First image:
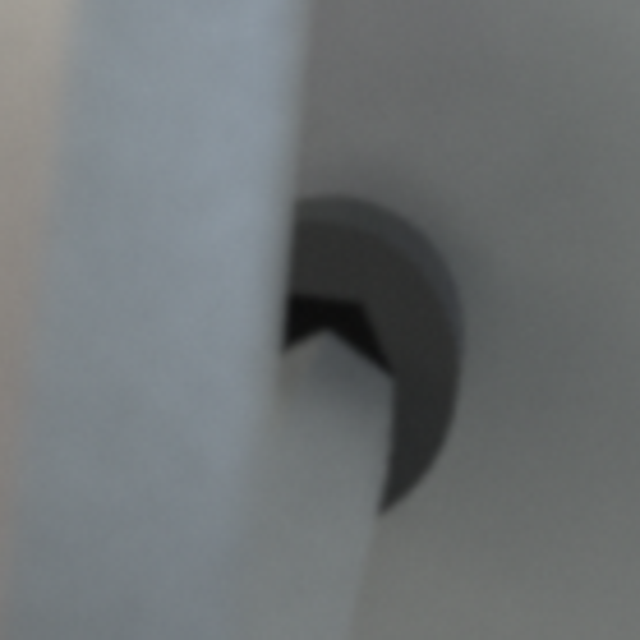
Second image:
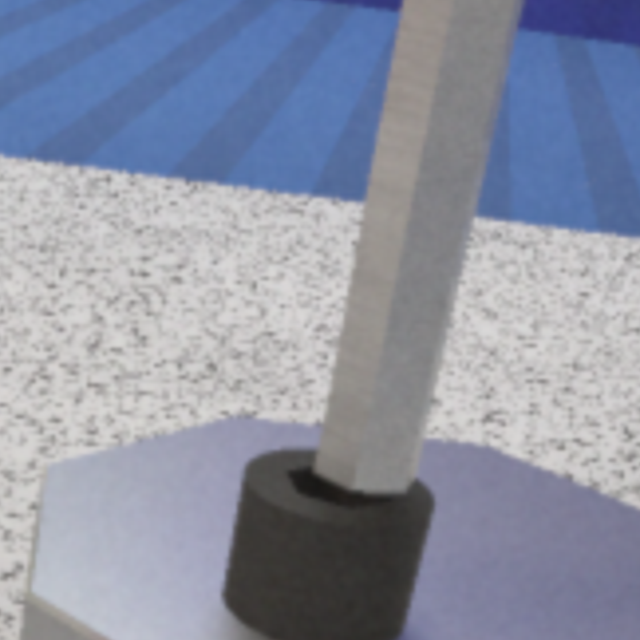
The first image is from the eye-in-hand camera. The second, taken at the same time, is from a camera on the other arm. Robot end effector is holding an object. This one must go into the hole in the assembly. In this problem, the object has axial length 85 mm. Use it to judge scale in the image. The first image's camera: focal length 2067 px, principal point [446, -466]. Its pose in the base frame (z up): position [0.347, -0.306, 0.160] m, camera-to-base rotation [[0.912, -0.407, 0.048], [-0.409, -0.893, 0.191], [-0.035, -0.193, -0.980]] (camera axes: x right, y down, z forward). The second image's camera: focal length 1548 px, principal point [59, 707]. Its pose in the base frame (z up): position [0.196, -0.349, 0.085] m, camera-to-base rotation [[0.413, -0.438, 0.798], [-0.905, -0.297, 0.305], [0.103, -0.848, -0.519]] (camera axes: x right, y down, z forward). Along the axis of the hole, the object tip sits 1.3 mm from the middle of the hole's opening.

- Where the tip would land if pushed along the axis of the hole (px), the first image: [322, 412]
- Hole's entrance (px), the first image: [311, 374]
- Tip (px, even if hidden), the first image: [319, 416]
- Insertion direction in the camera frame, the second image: [-0.10, 0.85, 0.52]
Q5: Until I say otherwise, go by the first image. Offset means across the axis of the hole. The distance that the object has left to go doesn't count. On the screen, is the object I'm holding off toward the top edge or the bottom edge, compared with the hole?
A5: bottom
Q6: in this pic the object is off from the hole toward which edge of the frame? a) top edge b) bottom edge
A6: b
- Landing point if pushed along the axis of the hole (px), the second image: [361, 492]
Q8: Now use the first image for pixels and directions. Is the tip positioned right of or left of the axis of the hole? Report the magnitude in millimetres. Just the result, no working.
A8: Right, 0.6 mm
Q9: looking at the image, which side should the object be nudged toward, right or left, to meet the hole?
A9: left
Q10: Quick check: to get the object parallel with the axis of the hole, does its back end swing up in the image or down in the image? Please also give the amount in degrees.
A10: Down, 1 degree
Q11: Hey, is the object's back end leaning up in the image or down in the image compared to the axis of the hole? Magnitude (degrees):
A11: Up, 1 degree
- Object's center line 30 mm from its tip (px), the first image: [261, 556]
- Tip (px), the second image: [363, 479]
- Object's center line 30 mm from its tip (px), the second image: [437, 125]
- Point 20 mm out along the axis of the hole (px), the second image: [386, 263]
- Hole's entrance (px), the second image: [339, 485]
